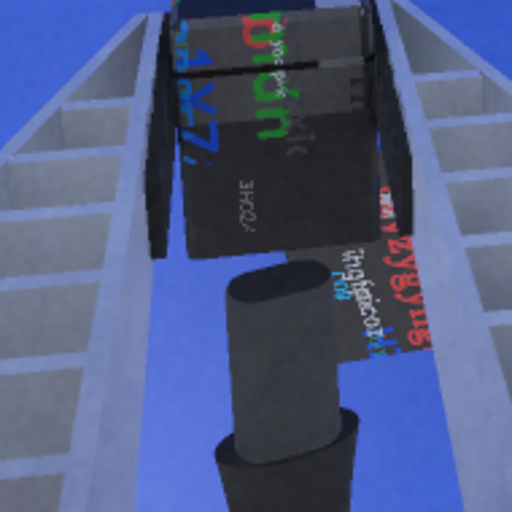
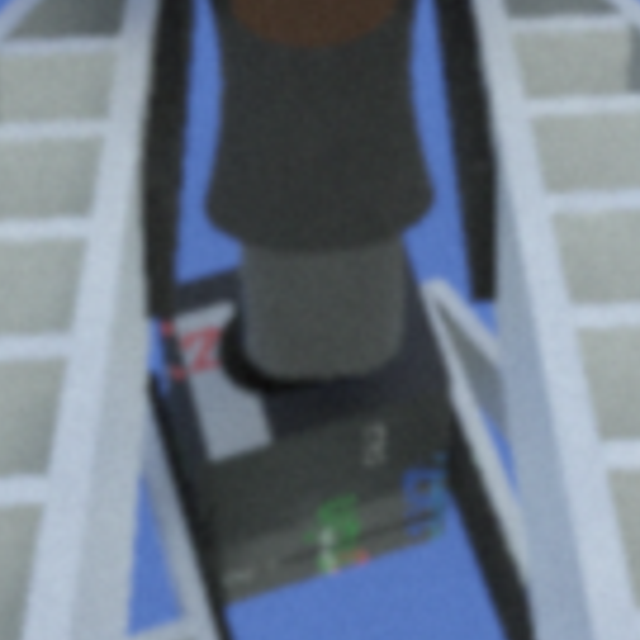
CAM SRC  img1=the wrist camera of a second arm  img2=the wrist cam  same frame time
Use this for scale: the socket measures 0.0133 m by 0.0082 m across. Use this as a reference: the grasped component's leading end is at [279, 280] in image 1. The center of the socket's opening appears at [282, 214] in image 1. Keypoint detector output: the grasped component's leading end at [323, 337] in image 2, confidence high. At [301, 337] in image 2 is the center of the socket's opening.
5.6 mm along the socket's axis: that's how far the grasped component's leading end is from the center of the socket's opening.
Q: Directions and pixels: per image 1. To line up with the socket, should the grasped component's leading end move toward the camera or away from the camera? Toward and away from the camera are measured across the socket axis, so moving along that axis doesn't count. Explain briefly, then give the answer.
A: Image 1: tip at [279, 280], socket at [282, 214]
Image 2: tip at [323, 337], socket at [301, 337]
Let g be the gap along the axis, d the offset away from image 1's camera, and s the offset to the right in image 1
s ≈ -0.8 mm
In image 1 it looks 6.6 mm out along the axis: 0.88 g - 0.47 d = 6.6
In image 2 it looks -0.1 mm out along the axis: 0.49 g + 0.84 d - 0.21 s = -0.1
Solving: g = 5.6 mm, d = -3.6 mm
=> away
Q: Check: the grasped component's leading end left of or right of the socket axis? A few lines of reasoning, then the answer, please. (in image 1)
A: Tip at [279, 280], socket at [282, 214]
Gap along the axis ≈ 5.6 mm
Pushed straight in, it lands at [276, 232]
Its miss has a component of 7.2 px left
Scale that way ≈ 9.48 px/mm
Offset = 7.2 / 9.48 = 0.8 mm
=> left
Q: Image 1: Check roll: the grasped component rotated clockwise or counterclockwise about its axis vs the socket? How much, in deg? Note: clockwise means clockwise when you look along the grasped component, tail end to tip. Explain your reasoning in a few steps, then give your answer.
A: Across its tip, its midline runs from [228, 293] to [328, 268]
Matched to the socket, that would run from [226, 286] to [330, 275]
So it's rolled about 15° clockwise
=> clockwise, 15°
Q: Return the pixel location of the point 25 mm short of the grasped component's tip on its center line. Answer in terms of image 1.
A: [291, 488]
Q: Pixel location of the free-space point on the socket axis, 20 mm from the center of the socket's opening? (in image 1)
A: [292, 381]
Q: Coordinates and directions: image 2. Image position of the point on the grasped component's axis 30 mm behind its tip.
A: [317, 103]
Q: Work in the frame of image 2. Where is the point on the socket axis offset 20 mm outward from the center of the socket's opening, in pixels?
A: [295, 193]
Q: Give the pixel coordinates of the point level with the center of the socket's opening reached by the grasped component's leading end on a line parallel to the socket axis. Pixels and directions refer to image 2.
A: [324, 374]
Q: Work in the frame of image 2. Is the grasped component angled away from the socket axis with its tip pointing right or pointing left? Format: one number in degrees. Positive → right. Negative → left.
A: 0
